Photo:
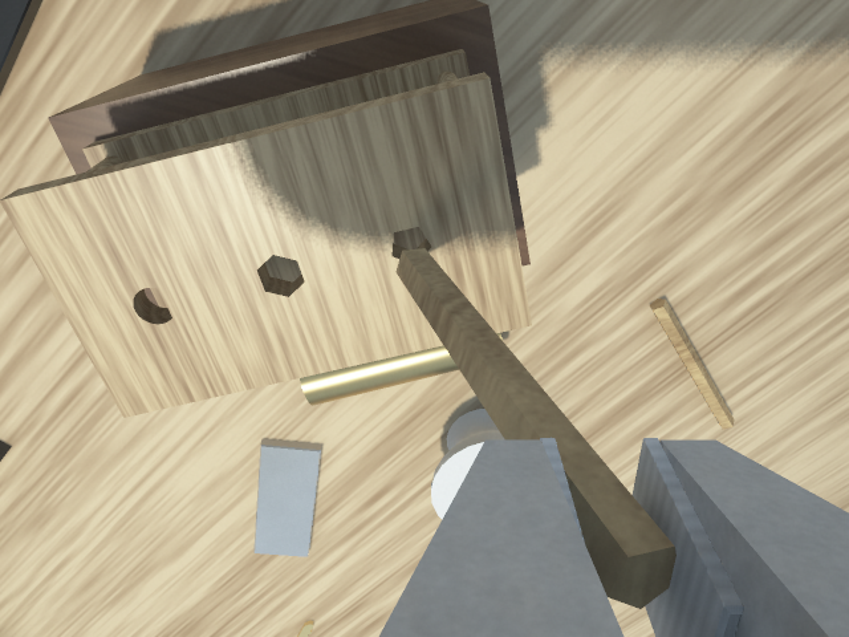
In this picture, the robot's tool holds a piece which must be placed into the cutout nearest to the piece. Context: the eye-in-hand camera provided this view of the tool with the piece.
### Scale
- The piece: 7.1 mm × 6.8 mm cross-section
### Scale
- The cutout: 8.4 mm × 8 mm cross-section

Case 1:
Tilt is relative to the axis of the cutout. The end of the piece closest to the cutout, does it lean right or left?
It leans left.
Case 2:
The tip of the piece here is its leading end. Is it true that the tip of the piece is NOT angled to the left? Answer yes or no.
no
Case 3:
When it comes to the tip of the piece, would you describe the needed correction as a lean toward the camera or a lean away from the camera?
Toward
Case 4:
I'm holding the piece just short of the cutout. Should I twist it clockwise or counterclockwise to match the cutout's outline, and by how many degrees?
Counterclockwise, 12.9 degrees.
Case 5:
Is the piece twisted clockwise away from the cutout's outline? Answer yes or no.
Yes
